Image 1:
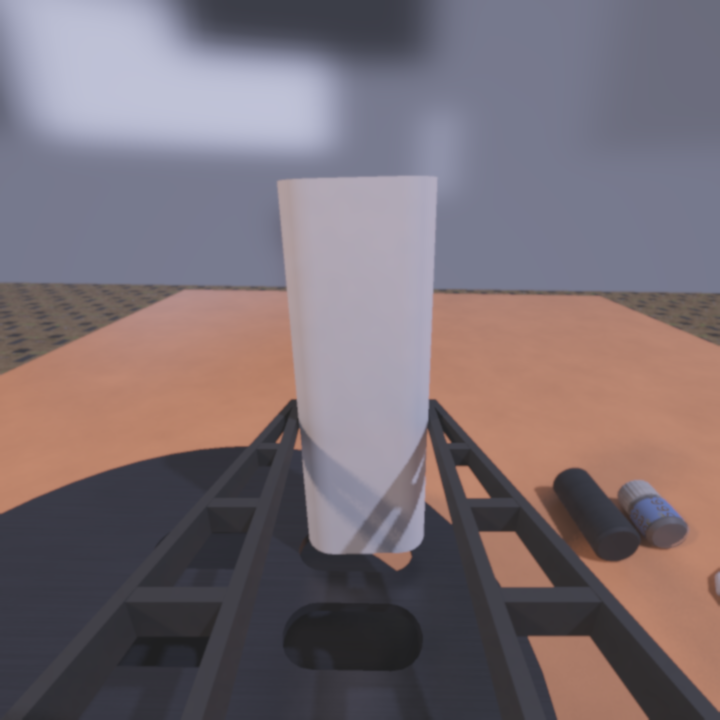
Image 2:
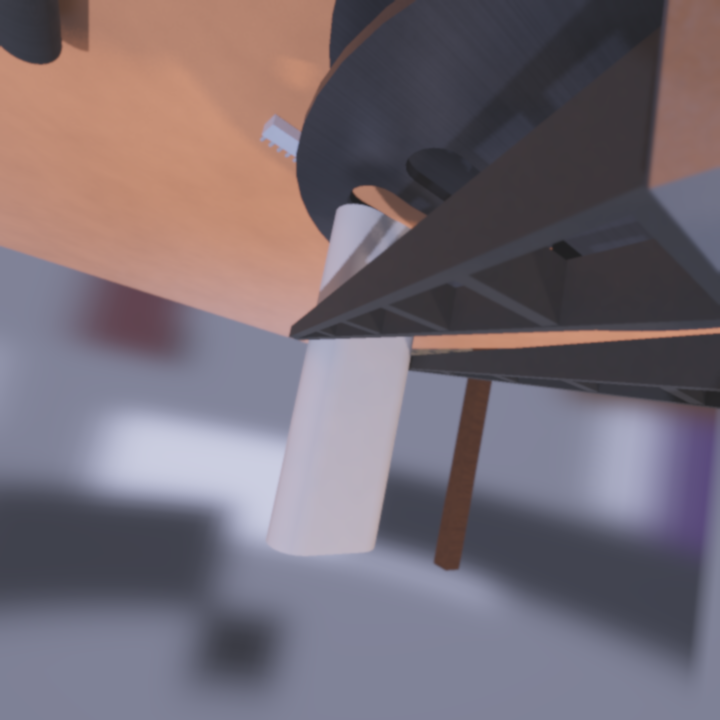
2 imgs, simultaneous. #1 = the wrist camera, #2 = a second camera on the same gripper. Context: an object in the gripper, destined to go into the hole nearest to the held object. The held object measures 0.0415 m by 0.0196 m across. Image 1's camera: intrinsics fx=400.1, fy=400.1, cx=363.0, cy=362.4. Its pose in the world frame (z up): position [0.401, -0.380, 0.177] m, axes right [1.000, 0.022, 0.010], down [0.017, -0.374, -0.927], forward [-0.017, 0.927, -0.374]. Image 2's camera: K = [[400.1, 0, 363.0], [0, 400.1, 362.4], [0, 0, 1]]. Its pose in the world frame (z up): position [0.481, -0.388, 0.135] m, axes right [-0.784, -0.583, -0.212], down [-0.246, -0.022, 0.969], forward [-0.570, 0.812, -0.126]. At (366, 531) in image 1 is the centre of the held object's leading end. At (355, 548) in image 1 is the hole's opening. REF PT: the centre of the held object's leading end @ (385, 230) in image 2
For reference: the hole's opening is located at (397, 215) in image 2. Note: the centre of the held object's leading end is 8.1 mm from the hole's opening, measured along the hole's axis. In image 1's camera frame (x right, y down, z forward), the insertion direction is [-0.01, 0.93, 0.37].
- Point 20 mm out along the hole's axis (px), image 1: (355, 505)
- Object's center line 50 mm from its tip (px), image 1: (363, 409)
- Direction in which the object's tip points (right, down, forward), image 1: [0.02, 0.93, 0.36]
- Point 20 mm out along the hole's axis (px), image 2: (387, 263)
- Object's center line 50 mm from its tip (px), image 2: (359, 357)
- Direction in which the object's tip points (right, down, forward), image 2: [0.20, -0.98, 0.09]
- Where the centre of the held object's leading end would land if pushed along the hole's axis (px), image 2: (390, 210)
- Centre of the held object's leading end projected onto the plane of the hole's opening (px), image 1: (366, 548)
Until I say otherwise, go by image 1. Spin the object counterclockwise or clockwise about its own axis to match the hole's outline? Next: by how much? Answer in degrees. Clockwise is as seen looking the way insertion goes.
Clockwise, 1°
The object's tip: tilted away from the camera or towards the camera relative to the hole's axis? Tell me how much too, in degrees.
Towards, 1°
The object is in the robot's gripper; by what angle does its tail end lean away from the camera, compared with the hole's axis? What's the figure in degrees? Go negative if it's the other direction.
1
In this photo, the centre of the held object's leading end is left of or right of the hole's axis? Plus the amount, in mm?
Right, 3.8 mm
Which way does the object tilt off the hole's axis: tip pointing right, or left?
Right
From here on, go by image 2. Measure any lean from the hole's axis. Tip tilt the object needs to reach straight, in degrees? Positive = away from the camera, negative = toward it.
+2°
